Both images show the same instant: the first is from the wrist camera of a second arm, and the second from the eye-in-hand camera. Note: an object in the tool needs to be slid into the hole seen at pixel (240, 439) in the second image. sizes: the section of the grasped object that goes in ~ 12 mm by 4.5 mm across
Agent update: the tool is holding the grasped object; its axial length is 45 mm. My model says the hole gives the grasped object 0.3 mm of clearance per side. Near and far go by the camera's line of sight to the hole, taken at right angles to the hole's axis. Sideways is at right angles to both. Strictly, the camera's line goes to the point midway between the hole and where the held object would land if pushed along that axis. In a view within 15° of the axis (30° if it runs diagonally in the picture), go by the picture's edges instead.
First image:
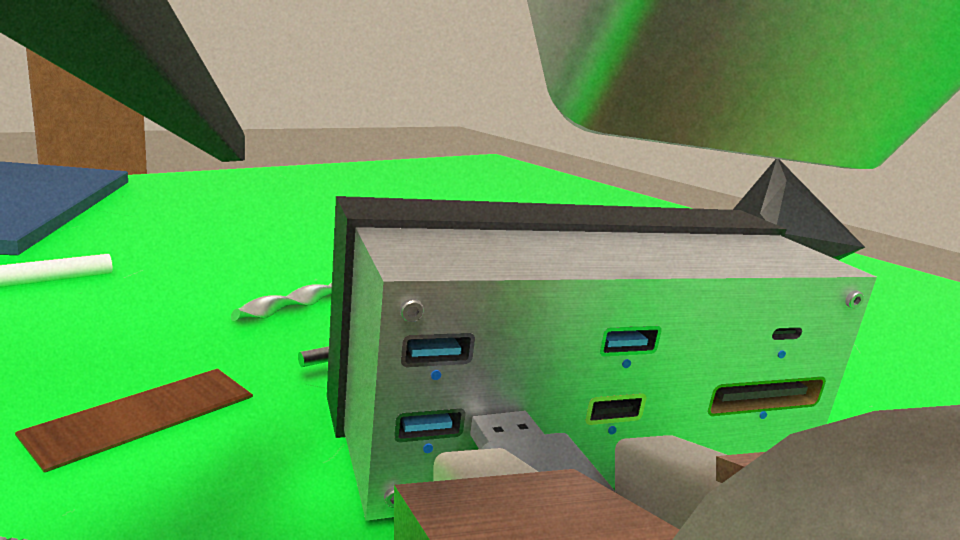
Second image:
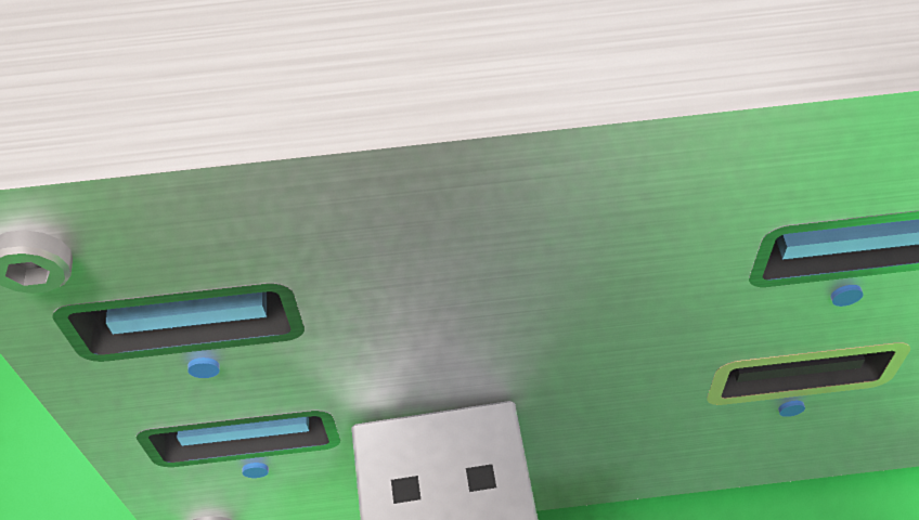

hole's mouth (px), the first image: [430, 425]
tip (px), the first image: [498, 422]
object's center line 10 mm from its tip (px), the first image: [518, 450]
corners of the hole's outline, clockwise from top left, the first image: [400, 416], [461, 411], [459, 433], [398, 438]
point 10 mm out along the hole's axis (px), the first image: [444, 455]
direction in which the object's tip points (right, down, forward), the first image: [-0.36, -0.34, 0.87]
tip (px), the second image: [434, 424]
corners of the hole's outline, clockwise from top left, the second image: [146, 434], [320, 414], [330, 443], [165, 462]
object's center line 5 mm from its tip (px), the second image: [443, 487]
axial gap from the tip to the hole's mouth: 0.4 mm
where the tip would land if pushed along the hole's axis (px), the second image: [434, 419]
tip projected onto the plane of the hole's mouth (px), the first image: [497, 421]

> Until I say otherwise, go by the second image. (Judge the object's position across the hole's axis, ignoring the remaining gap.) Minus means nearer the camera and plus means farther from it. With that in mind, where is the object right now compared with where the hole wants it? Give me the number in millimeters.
-1.3 mm

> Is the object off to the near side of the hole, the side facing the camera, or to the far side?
near

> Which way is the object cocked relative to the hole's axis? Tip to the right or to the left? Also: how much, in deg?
left, 2 degrees

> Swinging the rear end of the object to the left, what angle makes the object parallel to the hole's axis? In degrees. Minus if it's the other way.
+2

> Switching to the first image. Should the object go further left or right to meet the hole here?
left

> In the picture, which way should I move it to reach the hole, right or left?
left

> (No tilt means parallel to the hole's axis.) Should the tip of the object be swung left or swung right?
It should be swung right.

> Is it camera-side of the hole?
No.

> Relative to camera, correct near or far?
Near
